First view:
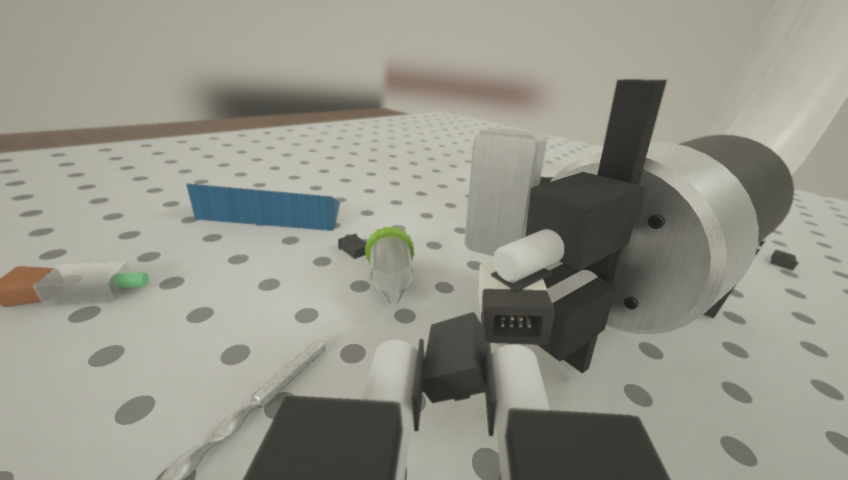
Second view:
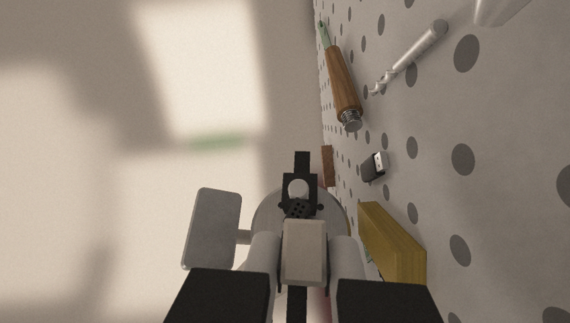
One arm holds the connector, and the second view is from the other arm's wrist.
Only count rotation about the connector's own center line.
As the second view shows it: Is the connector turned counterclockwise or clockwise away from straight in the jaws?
clockwise
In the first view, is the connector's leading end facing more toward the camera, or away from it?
away
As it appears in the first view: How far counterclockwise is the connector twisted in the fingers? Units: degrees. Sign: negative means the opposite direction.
27
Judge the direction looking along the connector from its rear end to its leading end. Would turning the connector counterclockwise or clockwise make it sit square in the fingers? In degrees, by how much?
clockwise, 27°
